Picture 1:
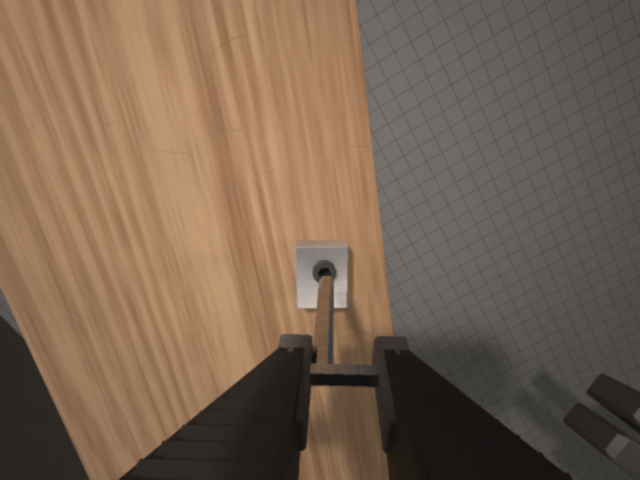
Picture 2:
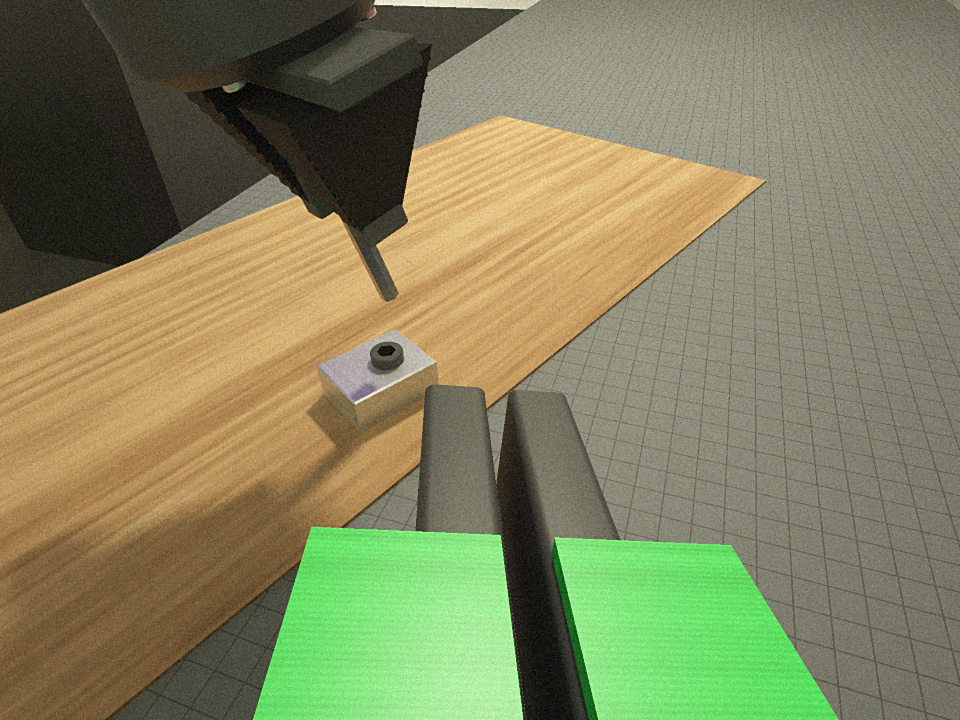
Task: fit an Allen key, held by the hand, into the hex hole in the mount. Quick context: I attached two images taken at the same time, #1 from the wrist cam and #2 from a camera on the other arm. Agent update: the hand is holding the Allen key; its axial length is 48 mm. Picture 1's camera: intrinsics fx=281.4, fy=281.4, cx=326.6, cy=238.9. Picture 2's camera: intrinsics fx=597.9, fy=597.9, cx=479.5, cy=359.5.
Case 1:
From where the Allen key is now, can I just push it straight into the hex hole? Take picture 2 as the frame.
No. Swing the Allen key's rear end 15 degrees right and 4 degrees farther from the camera, pivoting on its tip. Move the Allen key 4.2 mm left and 2.0 mm closer to the camera. Then slide it straight in.
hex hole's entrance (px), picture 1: (324, 273)
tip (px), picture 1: (326, 281)
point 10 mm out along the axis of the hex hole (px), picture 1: (325, 281)
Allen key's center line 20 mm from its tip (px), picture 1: (324, 314)
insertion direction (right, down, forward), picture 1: [-0.04, -0.23, 0.97]
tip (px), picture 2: (390, 296)
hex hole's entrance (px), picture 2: (386, 350)
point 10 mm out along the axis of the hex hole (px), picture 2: (382, 328)
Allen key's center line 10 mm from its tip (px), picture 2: (379, 274)
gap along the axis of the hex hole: 21.2 mm
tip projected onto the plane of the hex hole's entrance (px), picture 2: (397, 345)
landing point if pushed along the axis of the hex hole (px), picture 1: (324, 264)
